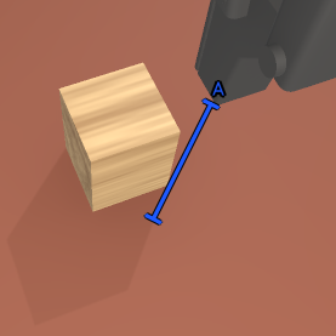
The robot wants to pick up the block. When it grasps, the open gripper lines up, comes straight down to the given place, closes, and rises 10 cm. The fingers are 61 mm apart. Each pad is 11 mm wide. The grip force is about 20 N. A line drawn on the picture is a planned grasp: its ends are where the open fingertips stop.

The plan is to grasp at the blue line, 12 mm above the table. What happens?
It slips out as the fingers close.
